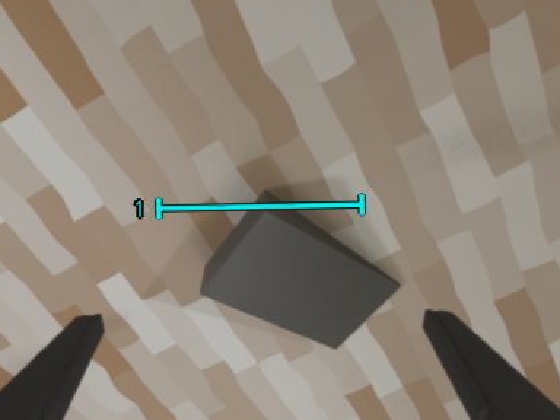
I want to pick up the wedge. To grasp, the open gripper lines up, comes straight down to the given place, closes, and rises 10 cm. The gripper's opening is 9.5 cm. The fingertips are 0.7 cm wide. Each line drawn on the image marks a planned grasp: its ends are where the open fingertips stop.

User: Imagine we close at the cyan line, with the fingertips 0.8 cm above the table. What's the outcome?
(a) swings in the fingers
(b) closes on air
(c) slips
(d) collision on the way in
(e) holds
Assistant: c
